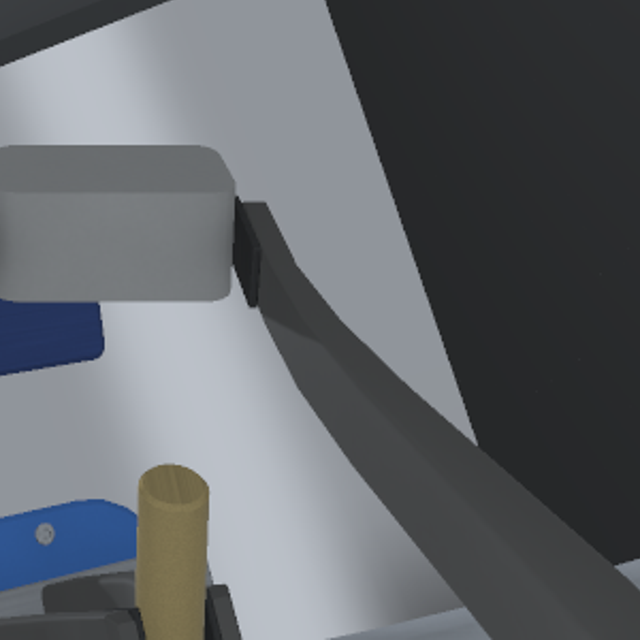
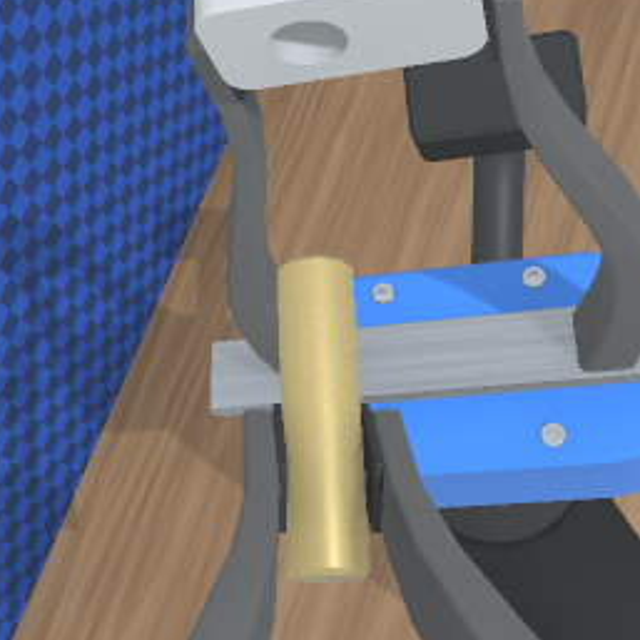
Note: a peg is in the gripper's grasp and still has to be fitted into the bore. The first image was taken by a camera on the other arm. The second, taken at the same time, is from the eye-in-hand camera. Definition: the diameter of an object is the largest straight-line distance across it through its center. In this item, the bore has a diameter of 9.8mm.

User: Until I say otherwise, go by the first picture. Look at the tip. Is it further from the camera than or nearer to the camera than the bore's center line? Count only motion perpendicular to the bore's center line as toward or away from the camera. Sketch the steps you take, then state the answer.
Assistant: The first picture: tip at (173, 483), bore at (136, 271)
The second picture: tip at (314, 266), bore at (308, 43)
Let g be the gap along the axis, d the offset away from the first picture's camera, and s the offset to the right in the first picture
s ≈ 6.0 mm
In the first picture it looks 27.4 mm out along the axis: 0.89 g - 0.45 d + 0.01 s = 27.4
In the second picture it looks -0.3 mm across the axis (right is positive): -0.35 d - 0.94 s = -0.3
Solving: g = 23.0 mm, d = -15.3 mm
=> nearer
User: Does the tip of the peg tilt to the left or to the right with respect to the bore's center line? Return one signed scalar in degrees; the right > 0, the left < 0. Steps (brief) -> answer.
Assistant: Tip at (173, 483)
20 mm back along its center line: (169, 612)
If it were straight, that would be at (169, 610)
The difference has a component of 0.2 px to the right
At about 7.32 px/mm, that's 0.2 / 7.32 = 0.0 mm
Its rear end leans asin(0.0 / 20) = 0° that way
=> 0
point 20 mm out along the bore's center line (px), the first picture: (133, 394)
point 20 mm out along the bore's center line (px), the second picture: (314, 190)
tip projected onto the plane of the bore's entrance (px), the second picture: (308, 109)
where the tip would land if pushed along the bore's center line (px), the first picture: (179, 329)
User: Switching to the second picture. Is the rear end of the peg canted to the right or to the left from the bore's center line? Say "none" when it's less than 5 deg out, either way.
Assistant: none
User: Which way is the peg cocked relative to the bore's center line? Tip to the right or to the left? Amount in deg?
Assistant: 0 deg
